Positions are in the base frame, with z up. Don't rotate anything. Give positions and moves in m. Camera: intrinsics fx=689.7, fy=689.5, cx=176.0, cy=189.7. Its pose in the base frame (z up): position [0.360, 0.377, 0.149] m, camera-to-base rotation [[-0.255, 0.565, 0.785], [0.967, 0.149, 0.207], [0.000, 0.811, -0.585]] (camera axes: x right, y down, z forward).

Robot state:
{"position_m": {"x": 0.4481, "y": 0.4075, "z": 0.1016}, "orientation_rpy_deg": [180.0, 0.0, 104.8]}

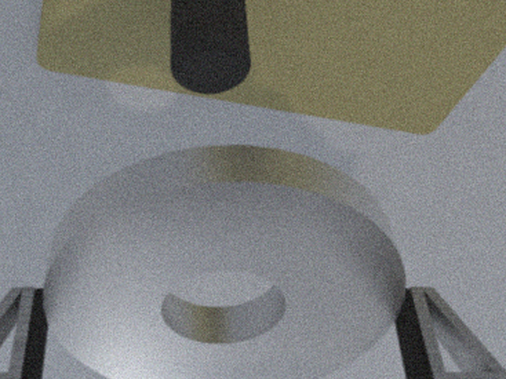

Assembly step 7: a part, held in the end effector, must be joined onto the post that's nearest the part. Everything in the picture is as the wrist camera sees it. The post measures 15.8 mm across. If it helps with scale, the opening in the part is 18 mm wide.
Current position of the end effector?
{"x": 0.4481, "y": 0.4075, "z": 0.1016}

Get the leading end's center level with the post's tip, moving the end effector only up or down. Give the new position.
{"x": 0.4481, "y": 0.4075, "z": 0.0561}

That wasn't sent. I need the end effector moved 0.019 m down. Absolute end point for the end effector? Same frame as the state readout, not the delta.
{"x": 0.4481, "y": 0.4075, "z": 0.0826}
